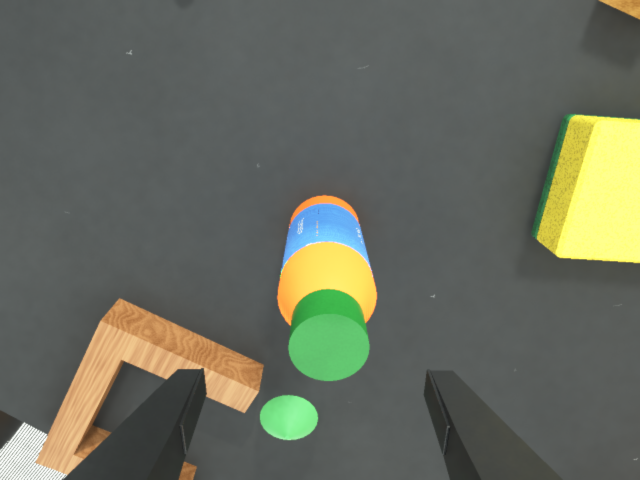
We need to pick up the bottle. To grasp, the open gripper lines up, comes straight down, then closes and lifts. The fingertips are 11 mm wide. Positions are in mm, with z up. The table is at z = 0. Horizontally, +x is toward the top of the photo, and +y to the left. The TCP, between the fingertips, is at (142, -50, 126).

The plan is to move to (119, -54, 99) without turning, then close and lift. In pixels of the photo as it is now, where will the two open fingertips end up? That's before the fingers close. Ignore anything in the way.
(235, 380) and (412, 381)

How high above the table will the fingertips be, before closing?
99 mm

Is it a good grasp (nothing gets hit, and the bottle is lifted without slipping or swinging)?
No
